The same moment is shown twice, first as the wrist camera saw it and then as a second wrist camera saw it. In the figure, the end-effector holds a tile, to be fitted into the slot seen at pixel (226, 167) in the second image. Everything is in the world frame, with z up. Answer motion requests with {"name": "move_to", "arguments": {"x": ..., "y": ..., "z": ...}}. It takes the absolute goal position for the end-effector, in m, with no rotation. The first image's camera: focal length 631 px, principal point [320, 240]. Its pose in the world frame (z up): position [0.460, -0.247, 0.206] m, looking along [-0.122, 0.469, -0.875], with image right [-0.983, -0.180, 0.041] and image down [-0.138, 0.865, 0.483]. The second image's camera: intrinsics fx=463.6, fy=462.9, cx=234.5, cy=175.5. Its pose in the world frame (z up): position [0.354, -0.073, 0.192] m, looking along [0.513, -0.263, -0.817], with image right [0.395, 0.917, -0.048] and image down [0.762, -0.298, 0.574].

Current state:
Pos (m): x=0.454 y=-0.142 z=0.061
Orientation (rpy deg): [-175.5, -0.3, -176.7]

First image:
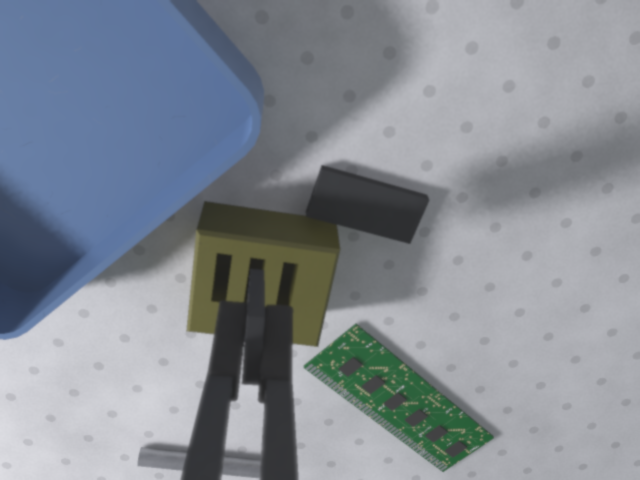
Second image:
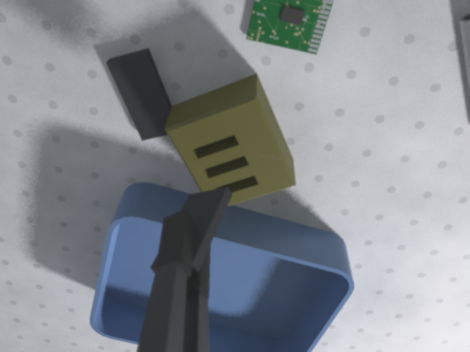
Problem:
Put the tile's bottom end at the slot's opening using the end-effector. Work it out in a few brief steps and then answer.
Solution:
Now at x=0.454 y=-0.142 z=0.061
Move by x=0.000 y=0.006 z=-0.017
x: 0.454 + 0.000 = 0.454
y: -0.142 + 0.006 = -0.136
z: 0.061 - 0.017 = 0.044
So: {"name": "move_to", "arguments": {"x": 0.454, "y": -0.136, "z": 0.044}}

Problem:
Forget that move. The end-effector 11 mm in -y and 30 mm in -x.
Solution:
{"name": "move_to", "arguments": {"x": 0.424, "y": -0.153, "z": 0.061}}
